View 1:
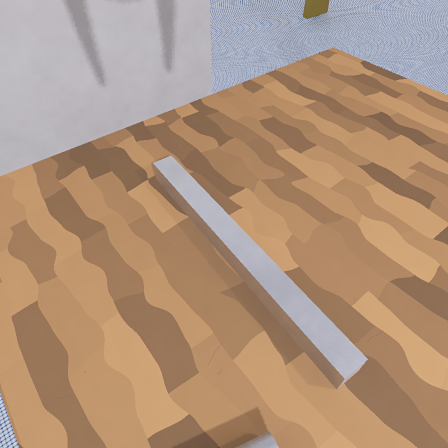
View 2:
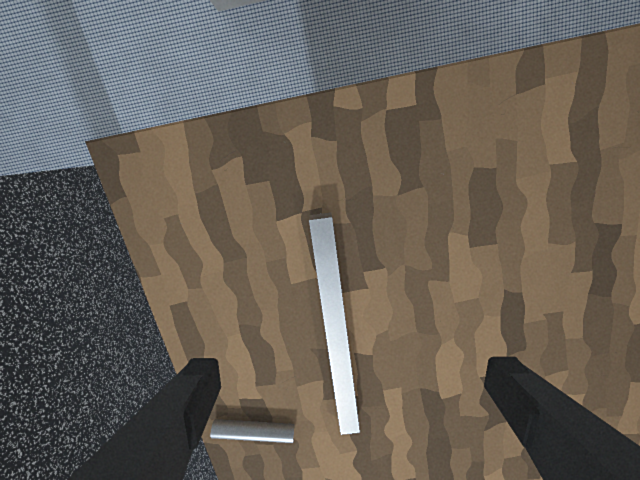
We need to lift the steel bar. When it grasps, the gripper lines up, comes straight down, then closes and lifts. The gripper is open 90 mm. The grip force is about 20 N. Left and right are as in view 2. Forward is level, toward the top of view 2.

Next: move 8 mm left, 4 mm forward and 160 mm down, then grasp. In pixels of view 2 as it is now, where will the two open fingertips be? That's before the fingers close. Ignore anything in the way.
(269, 232) and (380, 232)

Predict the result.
It swings in the fingers, since they grip too far from its center of mass.
